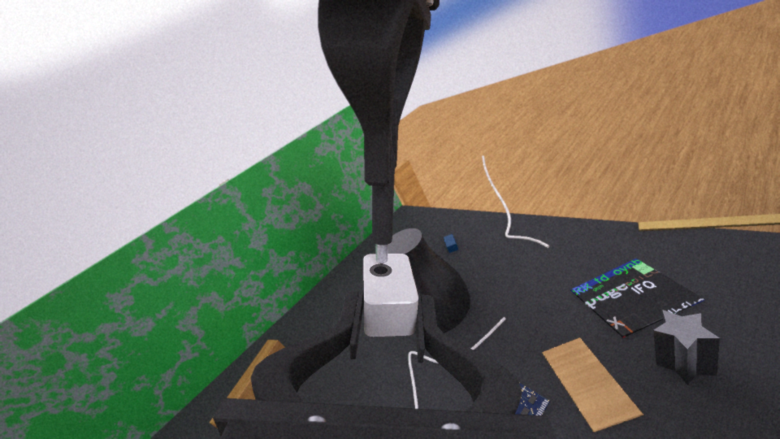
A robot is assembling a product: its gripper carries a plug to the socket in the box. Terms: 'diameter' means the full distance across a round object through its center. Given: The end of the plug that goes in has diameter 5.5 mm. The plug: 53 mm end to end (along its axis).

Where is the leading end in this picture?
(381, 261)

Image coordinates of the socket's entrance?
(380, 270)

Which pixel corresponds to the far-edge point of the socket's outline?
(380, 266)

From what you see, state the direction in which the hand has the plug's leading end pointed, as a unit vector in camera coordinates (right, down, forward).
[-0.03, 0.89, 0.45]

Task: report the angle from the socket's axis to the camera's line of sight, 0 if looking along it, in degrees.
55

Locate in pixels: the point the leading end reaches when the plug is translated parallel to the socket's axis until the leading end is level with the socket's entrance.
(381, 266)

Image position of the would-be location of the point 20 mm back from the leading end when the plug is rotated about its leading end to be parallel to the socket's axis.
(382, 220)

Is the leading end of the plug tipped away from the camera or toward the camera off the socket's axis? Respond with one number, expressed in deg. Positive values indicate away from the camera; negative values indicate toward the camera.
1

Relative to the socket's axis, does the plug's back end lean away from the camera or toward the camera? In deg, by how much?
1 degree toward

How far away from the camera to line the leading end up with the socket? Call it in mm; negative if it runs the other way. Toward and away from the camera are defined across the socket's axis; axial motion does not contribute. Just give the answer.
-2.9
